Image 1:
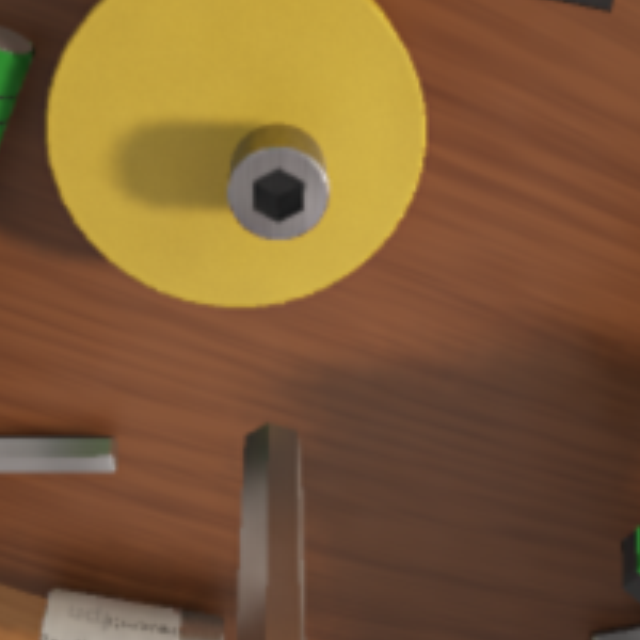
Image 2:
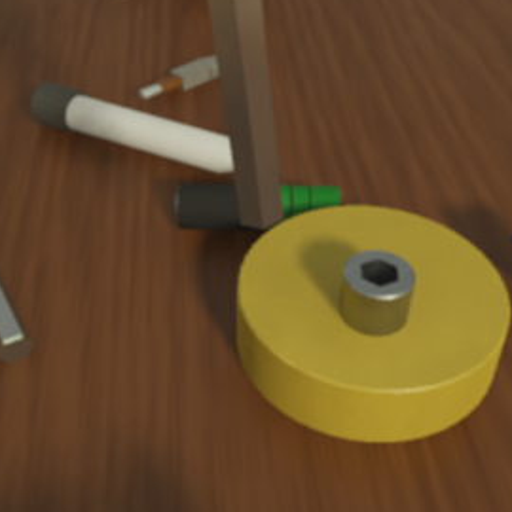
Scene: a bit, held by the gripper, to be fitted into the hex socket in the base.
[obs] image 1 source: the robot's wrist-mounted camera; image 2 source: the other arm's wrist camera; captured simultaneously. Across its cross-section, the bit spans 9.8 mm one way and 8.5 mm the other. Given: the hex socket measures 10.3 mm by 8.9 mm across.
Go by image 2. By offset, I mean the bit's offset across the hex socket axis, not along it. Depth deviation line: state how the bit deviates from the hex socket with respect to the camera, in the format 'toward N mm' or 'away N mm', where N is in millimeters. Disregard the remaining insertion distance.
toward 17.0 mm
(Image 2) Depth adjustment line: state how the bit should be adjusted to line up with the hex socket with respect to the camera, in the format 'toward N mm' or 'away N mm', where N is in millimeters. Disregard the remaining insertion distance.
away 17.0 mm
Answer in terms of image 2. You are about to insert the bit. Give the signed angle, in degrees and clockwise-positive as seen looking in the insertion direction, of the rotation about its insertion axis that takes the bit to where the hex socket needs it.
+9°
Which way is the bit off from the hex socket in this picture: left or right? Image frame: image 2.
left
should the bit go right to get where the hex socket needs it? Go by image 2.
yes
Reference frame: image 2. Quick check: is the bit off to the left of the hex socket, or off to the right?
It's off to the left.
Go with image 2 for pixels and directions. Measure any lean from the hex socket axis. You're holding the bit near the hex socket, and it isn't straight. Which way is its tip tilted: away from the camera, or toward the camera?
away
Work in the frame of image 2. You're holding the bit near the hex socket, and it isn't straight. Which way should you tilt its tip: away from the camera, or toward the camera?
toward
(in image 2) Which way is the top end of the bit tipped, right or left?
It's tipped left.
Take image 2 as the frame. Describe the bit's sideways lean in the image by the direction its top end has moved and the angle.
Left, 7°
